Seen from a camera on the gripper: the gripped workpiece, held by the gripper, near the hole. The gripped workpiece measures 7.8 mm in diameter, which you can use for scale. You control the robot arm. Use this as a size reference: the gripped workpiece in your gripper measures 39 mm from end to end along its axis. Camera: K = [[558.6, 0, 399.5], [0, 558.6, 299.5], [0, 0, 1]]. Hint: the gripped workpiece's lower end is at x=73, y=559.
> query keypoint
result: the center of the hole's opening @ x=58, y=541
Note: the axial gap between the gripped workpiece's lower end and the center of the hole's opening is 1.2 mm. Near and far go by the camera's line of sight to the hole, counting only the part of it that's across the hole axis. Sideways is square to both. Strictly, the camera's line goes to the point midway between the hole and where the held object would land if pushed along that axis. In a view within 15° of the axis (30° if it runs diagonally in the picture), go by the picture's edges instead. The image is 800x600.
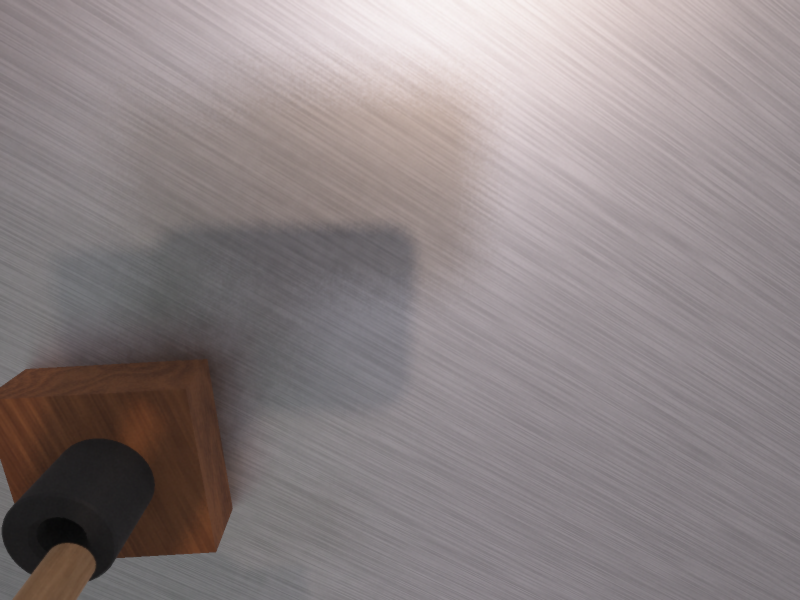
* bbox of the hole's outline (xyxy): [33, 521, 84, 561]
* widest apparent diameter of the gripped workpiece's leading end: 41 px
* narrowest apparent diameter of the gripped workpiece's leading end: 30 px
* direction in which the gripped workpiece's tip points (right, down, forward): [-0.03, -0.32, 0.95]
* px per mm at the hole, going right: 6.3
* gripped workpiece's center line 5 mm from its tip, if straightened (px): x=56, y=583
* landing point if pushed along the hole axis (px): x=77, y=554
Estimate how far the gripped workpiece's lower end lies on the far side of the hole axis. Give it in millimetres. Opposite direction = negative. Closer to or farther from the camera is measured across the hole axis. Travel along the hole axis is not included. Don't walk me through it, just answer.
0.5
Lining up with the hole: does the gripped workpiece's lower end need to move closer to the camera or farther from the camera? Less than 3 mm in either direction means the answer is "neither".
neither
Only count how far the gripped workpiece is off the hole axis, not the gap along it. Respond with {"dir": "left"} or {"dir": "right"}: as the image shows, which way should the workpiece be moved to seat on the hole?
{"dir": "left"}
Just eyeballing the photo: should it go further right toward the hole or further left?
It should go further left.
